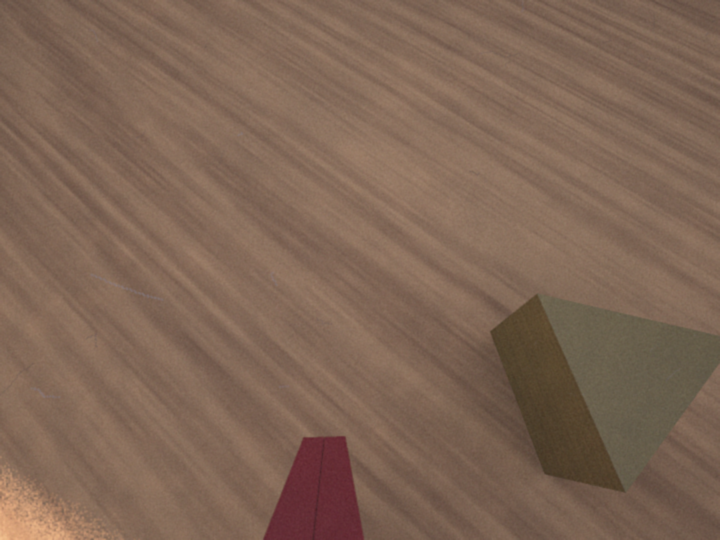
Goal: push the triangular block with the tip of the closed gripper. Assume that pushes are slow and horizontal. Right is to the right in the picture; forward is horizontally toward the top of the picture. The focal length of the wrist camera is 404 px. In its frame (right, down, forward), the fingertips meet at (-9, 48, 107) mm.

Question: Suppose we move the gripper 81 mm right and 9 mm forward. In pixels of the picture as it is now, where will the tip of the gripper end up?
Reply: (626, 416)

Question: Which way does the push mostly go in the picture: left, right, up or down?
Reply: right

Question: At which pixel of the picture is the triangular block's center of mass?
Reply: (586, 379)

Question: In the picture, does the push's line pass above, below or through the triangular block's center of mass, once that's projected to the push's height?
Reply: Below it

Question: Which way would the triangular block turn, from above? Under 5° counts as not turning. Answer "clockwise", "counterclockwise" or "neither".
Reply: counterclockwise

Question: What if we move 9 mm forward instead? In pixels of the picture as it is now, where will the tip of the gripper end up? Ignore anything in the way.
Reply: (327, 416)
